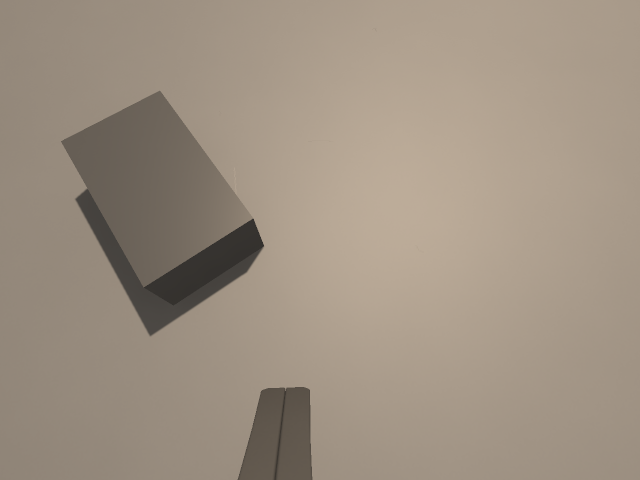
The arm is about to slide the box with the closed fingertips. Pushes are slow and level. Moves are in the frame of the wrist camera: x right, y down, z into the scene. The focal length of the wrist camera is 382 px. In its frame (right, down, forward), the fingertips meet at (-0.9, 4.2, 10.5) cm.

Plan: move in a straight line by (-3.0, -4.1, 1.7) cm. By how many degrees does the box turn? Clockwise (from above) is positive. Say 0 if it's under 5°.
0
